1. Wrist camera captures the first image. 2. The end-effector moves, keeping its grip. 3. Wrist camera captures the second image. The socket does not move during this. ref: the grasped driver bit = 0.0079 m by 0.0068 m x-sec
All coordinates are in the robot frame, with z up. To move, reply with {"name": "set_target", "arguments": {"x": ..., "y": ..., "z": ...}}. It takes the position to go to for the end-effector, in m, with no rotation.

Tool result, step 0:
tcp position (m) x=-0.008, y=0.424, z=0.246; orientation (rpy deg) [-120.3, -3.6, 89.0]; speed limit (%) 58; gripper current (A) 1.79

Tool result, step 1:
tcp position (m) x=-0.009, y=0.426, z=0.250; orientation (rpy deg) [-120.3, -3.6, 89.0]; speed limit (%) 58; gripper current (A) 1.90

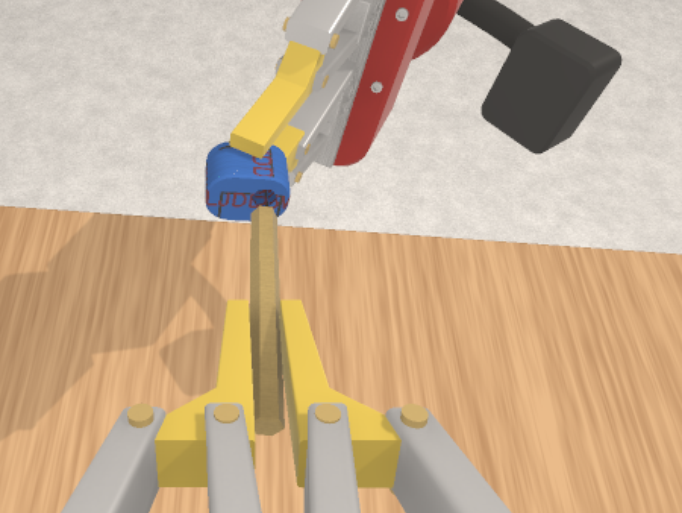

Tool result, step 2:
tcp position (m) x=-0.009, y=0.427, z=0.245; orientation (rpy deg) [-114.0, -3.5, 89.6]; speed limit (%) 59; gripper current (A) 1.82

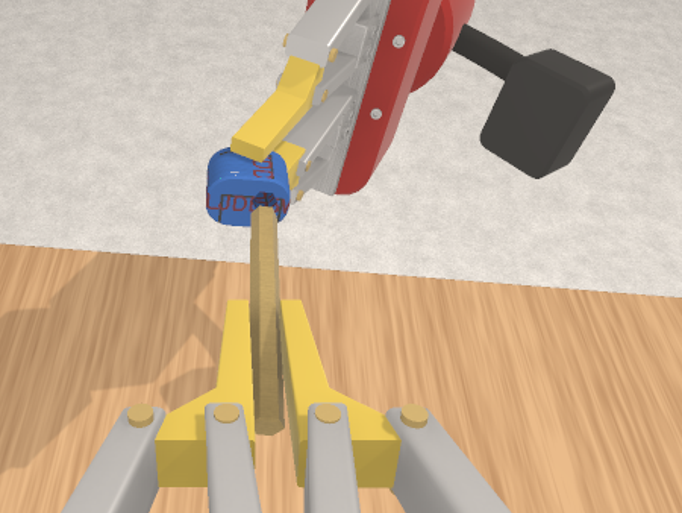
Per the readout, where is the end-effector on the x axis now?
-0.009
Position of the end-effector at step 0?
x=-0.008, y=0.424, z=0.246
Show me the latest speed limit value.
59%
